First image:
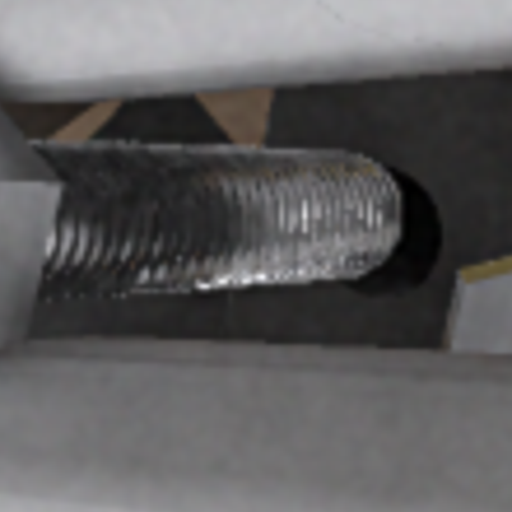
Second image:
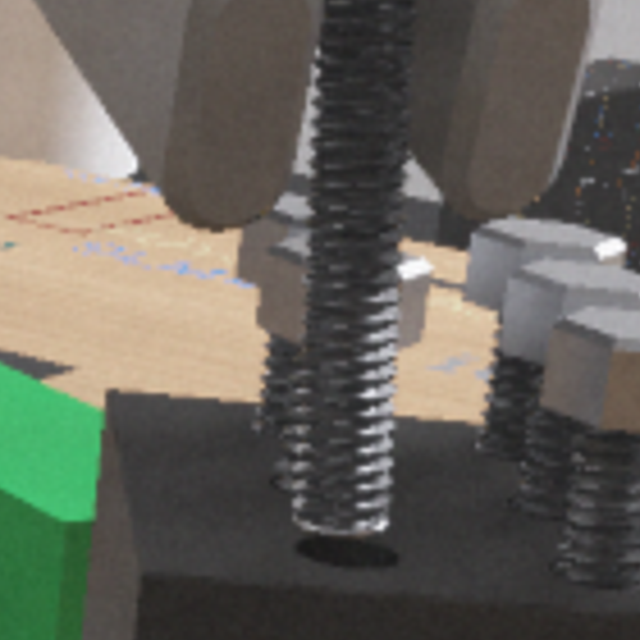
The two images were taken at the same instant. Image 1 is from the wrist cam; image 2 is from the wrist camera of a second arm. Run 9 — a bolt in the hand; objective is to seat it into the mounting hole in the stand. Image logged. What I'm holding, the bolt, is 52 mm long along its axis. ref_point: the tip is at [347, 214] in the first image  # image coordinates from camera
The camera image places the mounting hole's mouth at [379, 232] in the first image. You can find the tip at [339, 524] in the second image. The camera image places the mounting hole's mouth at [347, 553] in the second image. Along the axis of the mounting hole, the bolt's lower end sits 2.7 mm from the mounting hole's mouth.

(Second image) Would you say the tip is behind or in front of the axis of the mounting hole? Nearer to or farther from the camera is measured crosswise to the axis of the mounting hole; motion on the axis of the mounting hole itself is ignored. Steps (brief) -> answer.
The second image: tip at [339, 524], mounting hole at [347, 553]
The first image: tip at [347, 214], mounting hole at [379, 232]
Let g be the gap along the axis, d the offset away from the second image's camera, and s the offset to the right in the second image
s ≈ -0.9 mm
In the second image it looks 2.1 mm out along the axis: 0.96 g + 0.28 d = 2.1
In the first image it looks 1.7 mm out along the axis: 0.41 g - 0.72 d + 0.55 s = 1.7
Solving: g = 2.6 mm, d = -1.5 mm
=> In front
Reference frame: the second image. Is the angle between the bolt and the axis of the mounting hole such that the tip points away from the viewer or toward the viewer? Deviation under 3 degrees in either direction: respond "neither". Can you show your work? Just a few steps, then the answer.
If it were straight, the bolt would be seen about 74° from end-on
It's seen about 73° from end-on
Its tail end leans 74 - 73 = 1° toward the viewer, so its tip points away from the viewer
=> neither
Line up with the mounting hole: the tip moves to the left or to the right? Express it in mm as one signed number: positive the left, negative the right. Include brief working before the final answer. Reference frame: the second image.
Tip at [339, 524], mounting hole at [347, 553]
Gap along the axis ≈ 2.7 mm
Pushed straight in, it lands at [335, 556]
Its miss has a component of 10.8 px to the left
Scale that way ≈ 12.51 px/mm
Offset = 10.8 / 12.51 = 0.9 mm
=> -0.9
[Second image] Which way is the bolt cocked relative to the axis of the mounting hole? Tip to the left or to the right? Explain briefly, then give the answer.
Tip at [339, 524]
30 mm back along its center line: [359, 144]
If it were straight, that would be at [388, 145]
The difference has a component of 28.6 px to the left
At about 13.23 px/mm, that's 28.6 / 13.23 = 2.2 mm
Its tail end leans asin(2.2 / 30) = 4° that way, so its tip points to the right
=> Right
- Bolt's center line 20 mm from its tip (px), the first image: [196, 217]
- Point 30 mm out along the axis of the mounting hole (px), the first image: [145, 286]
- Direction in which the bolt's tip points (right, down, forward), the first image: [0.50, 0.00, 0.87]
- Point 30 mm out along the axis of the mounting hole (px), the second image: [395, 179]
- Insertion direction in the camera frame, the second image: [-0.12, 0.93, 0.35]
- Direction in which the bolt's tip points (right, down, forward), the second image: [-0.05, 0.93, 0.37]
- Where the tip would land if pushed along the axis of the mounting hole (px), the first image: [365, 210]
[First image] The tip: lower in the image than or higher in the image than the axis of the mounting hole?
Higher
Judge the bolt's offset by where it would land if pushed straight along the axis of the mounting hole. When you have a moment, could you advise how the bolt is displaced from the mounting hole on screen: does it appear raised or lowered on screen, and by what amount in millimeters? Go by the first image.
Raised, 1.6 mm
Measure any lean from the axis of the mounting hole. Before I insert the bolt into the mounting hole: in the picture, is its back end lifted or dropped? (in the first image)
Lifted
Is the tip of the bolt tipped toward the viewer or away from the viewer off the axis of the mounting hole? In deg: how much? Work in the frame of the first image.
Away, 1 degree
